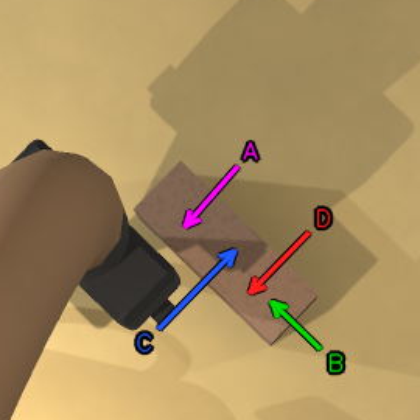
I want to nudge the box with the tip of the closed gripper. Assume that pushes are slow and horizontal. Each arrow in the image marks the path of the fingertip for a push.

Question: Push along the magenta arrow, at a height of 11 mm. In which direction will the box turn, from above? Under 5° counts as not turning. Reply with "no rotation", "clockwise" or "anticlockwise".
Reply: anticlockwise
